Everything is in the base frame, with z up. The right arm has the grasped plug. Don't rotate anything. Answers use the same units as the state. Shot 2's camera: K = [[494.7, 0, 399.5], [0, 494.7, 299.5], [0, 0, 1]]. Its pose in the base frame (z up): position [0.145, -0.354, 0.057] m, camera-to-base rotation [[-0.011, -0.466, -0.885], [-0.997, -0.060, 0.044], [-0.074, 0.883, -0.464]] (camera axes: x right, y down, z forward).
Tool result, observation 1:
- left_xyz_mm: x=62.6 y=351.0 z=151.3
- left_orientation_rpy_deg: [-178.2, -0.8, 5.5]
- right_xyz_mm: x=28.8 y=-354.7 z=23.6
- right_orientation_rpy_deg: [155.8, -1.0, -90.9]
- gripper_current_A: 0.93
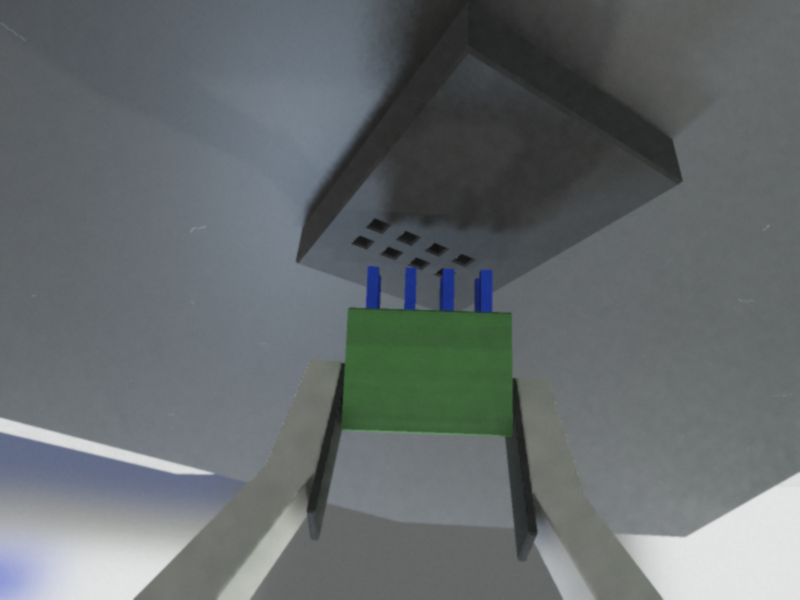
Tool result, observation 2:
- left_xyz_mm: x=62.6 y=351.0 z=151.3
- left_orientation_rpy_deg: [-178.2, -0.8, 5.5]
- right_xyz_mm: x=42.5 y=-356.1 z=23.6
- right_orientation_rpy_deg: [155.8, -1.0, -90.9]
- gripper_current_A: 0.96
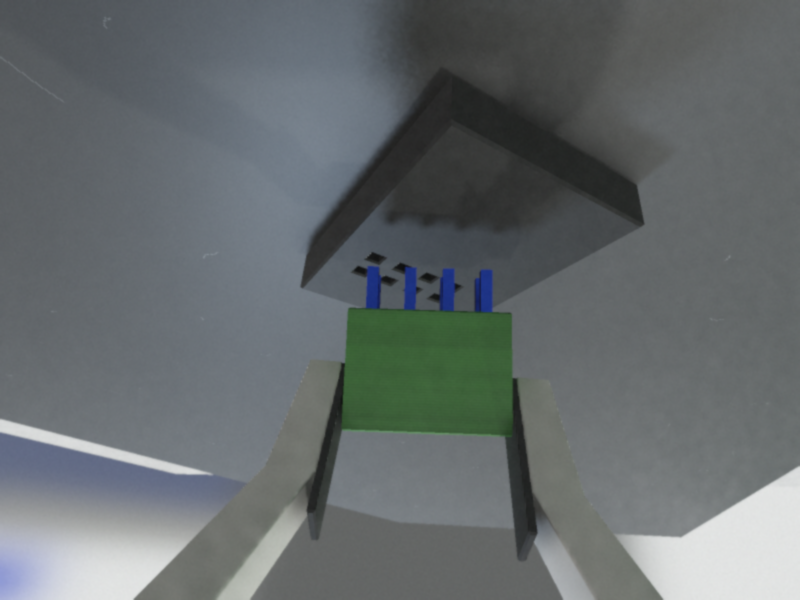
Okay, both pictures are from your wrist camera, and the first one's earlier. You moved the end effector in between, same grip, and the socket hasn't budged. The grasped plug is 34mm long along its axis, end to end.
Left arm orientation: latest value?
[-178.2, -0.8, 5.5]
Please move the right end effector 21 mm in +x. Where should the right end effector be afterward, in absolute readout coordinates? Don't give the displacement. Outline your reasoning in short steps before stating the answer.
Now at x=42.5 y=-356.1 z=23.6
Move by x=21.0 y=0.0 z=0.0
x: 42.5 + 21.0 = 63.5
y: -356.1 + 0.0 = -356.1
z: 23.6 + 0.0 = 23.6
=> x=63.5 y=-356.1 z=23.6
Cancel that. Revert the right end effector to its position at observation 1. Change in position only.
x=-13.7 y=1.4 z=0.0
